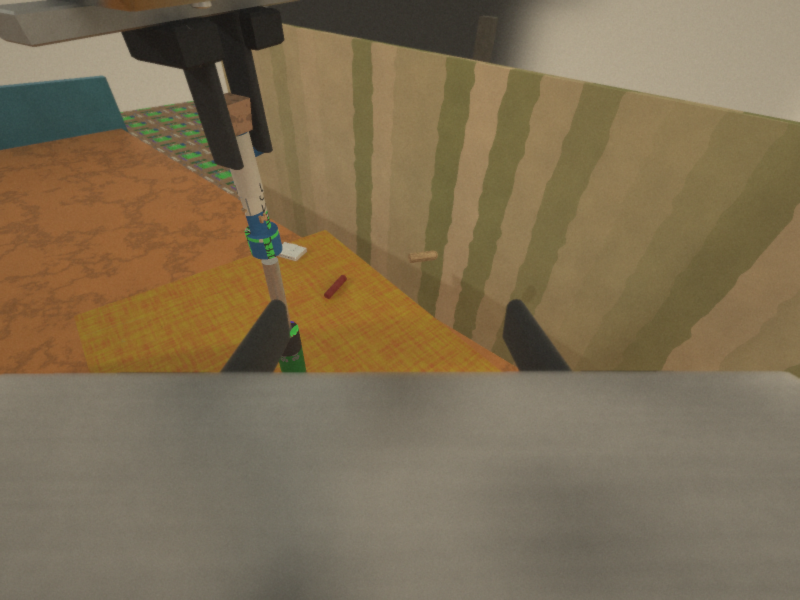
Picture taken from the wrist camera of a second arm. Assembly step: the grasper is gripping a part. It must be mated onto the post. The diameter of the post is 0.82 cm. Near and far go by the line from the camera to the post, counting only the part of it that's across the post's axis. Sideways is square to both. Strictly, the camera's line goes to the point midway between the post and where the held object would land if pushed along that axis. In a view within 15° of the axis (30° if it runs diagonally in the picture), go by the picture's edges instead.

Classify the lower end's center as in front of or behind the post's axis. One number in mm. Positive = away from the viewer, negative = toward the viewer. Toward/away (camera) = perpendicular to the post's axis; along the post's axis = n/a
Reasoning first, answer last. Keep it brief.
Lower end at (267, 250), post at (269, 260)
Gap along the axis ≈ 8.8 mm
Pushed straight on, it lands at (270, 264)
Its miss has a component of 4.6 px toward the viewer
Scale that way ≈ 1.13 px/mm
Offset = 4.6 / 1.13 = 4.1 mm
=> -4.1
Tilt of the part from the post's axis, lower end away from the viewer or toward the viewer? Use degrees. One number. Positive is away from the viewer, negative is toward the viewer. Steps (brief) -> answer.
If it were straight, the part would be seen about 57° from end-on
It's seen about 54° from end-on
Its upper end leans 57 - 54 = 3° toward the viewer, so its lower end points away from the viewer
=> 3
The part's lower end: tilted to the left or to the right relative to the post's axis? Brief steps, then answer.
Lower end at (267, 250)
30 mm back along its center line: (251, 194)
If it were straight, that would be at (254, 192)
The difference has a component of 3.3 px to the left
At about 2.45 px/mm, that's 3.3 / 2.45 = 1.3 mm
Its upper end leans asin(1.3 / 30) = 2° that way, so its lower end points to the right
=> Right
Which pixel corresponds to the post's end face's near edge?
(270, 264)
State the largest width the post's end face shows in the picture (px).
17
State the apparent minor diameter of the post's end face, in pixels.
9
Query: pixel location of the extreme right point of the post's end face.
(277, 259)
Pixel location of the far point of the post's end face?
(268, 256)
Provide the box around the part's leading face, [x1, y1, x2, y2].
[251, 241, 282, 259]
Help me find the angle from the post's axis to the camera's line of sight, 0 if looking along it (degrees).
56
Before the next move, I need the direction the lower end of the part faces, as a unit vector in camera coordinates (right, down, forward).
[-0.04, 0.70, 0.71]
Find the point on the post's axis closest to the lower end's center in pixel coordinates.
(266, 245)
